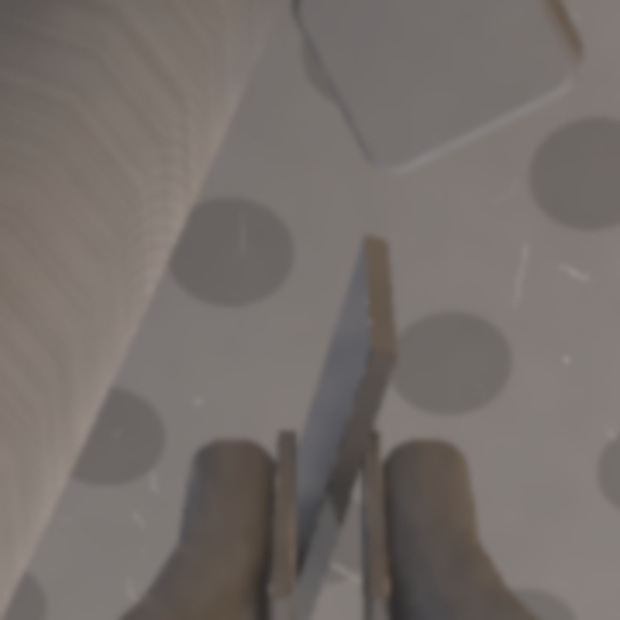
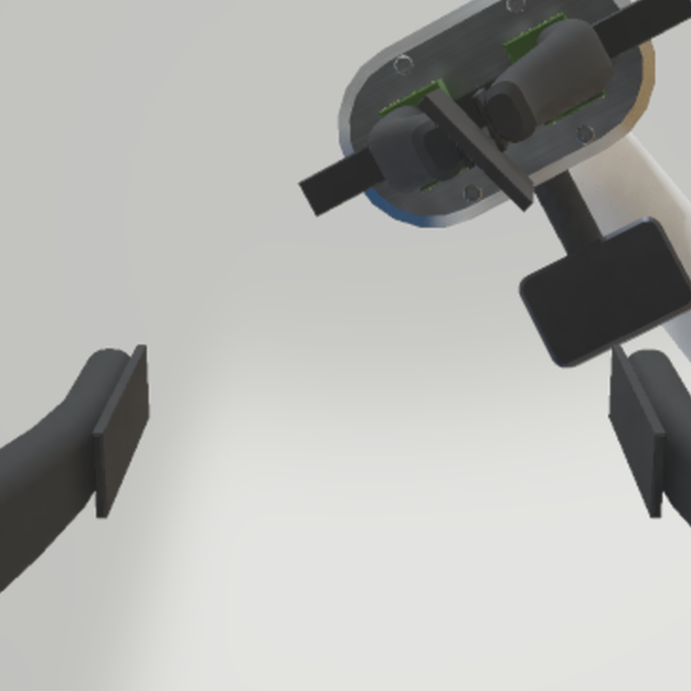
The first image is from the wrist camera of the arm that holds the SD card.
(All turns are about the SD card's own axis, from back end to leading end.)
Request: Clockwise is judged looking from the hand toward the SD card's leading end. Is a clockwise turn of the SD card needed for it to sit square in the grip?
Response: No

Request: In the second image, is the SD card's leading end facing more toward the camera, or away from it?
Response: Toward

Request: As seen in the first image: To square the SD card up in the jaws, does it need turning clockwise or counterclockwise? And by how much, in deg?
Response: Counterclockwise, 17°

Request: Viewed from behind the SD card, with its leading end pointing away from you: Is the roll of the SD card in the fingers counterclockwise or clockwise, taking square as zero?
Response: Clockwise
